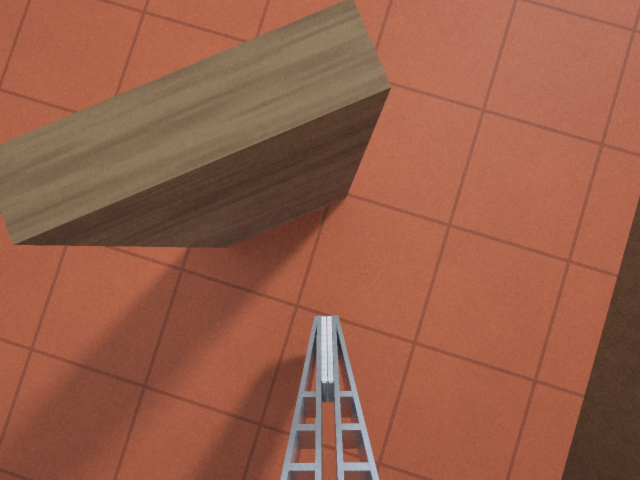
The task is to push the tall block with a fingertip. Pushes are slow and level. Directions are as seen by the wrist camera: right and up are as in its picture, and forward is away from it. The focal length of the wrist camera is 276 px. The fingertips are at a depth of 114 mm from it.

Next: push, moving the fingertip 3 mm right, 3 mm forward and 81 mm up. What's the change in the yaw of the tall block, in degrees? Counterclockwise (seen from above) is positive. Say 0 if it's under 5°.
36

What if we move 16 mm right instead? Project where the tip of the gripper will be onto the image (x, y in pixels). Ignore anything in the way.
[366, 328]

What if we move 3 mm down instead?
[326, 335]
